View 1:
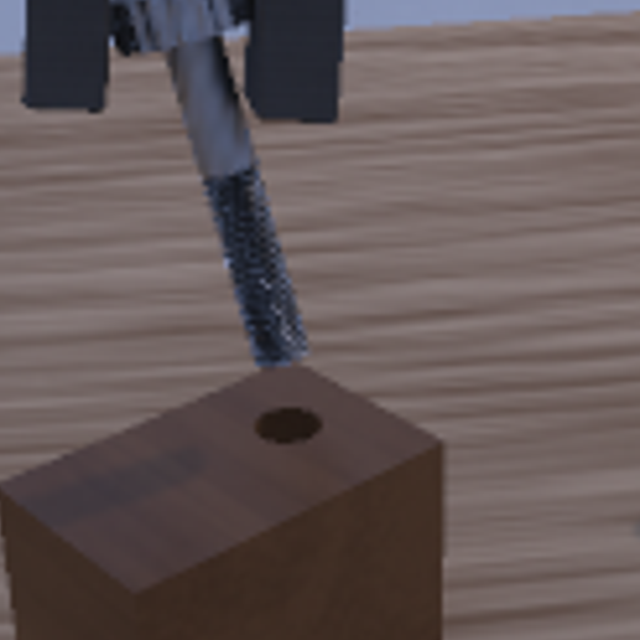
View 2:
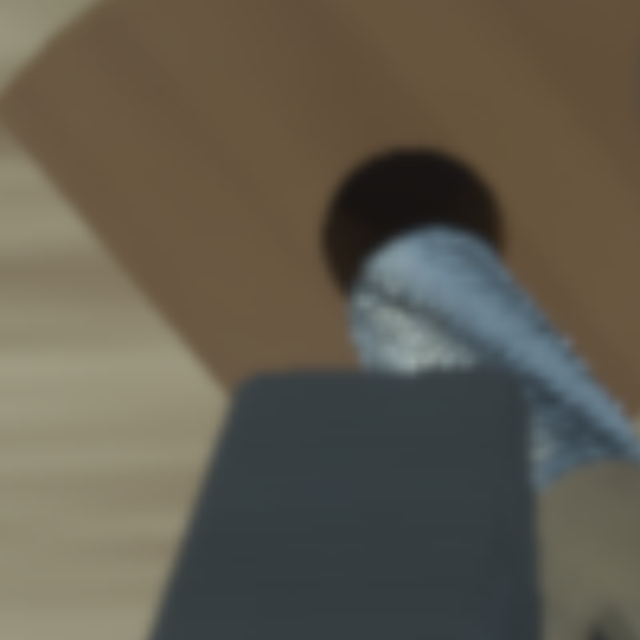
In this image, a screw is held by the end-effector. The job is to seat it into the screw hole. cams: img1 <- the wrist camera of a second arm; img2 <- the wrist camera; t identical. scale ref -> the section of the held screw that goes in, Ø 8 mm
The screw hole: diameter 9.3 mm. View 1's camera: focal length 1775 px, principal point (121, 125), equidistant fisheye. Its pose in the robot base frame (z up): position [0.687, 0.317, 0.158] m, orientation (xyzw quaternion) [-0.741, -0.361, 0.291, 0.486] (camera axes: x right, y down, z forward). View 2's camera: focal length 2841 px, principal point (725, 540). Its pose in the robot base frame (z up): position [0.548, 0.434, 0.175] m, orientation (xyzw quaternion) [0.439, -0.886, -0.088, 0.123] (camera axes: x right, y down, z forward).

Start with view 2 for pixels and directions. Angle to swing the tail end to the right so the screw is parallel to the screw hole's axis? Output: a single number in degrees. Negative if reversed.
-11.9
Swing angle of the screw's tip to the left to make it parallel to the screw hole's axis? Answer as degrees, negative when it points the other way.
-11.9
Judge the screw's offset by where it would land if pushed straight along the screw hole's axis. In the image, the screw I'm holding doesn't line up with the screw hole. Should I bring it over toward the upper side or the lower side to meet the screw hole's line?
upper
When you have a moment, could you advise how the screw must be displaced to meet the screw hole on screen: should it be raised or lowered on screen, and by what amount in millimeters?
Raised, 1.7 mm
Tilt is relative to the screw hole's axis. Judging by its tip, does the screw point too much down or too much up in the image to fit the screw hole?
up
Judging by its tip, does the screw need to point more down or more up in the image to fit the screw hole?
down
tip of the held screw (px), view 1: (282, 357)
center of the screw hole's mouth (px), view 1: (287, 425)
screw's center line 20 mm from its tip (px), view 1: (242, 217)
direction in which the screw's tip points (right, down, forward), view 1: [0.28, 0.95, 0.17]
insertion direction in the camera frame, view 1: [0.08, 0.93, 0.36]
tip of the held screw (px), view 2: (429, 309)
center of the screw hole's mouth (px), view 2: (414, 238)
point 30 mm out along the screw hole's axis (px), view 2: (442, 361)
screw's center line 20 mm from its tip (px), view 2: (553, 482)
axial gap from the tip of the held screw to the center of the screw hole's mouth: 9.6 mm
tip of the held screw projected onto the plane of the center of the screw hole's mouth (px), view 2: (420, 273)
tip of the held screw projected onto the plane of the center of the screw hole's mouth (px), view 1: (285, 418)
